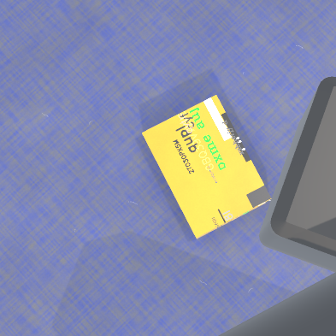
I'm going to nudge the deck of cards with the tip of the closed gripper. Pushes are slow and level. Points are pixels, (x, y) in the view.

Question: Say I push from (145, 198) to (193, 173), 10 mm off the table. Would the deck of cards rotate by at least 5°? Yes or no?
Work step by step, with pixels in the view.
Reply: In the view, it goes mostly right.
The center of mass is at (206, 167).
The push's line passes through the center of mass.
Pushing right, through the center of mass, slides it with almost no turn.
Answer: No
